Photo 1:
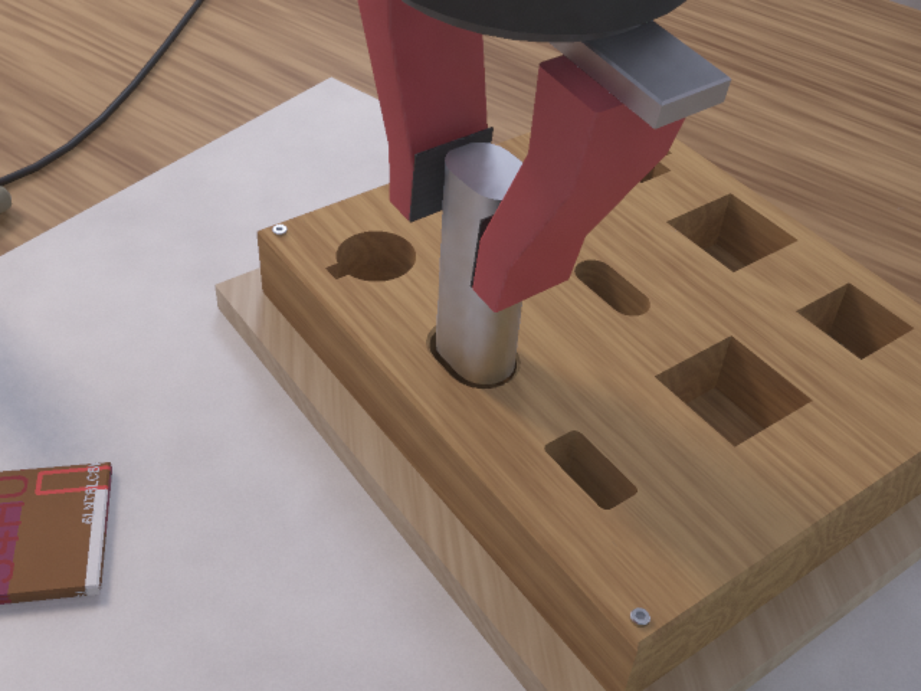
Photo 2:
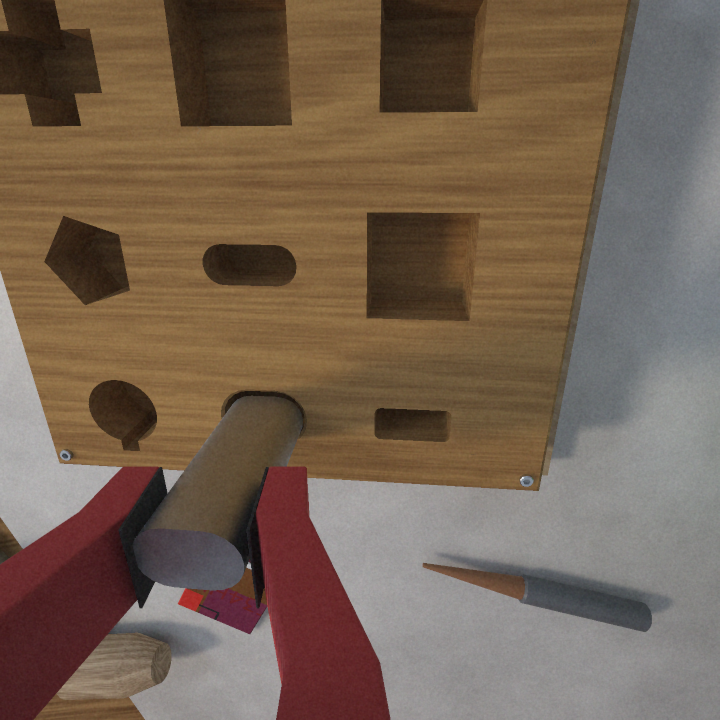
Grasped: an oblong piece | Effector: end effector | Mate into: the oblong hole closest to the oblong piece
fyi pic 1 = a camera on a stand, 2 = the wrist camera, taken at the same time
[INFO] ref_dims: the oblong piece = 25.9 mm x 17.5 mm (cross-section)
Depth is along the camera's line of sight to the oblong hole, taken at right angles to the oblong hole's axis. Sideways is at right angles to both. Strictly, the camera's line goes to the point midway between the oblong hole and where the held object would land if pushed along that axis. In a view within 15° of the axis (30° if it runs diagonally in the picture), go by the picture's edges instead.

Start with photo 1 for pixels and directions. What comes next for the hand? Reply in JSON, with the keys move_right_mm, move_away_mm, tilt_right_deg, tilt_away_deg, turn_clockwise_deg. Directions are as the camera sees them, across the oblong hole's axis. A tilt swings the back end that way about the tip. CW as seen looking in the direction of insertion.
{"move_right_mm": -0.6, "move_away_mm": 0.7, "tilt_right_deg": 0, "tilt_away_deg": 0, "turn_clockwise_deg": 0}
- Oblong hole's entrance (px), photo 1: [473, 352]
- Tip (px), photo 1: [475, 353]
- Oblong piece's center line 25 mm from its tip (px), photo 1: [480, 286]
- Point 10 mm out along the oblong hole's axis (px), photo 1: [475, 326]
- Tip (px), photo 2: [266, 418]
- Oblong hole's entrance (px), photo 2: [263, 418]
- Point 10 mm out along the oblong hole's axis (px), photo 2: [255, 433]
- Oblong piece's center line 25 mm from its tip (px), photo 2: [242, 461]
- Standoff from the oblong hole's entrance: 0.2 mm
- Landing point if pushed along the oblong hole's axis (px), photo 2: [266, 418]
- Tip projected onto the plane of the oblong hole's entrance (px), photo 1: [475, 354]
